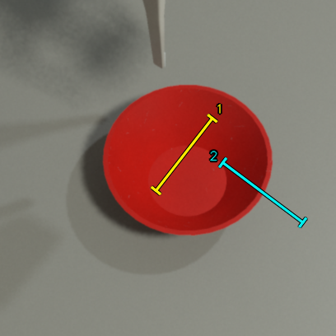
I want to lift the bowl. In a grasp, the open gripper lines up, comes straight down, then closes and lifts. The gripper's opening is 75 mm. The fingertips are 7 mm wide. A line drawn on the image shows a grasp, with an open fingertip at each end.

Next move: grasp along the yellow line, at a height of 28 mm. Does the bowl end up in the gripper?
No
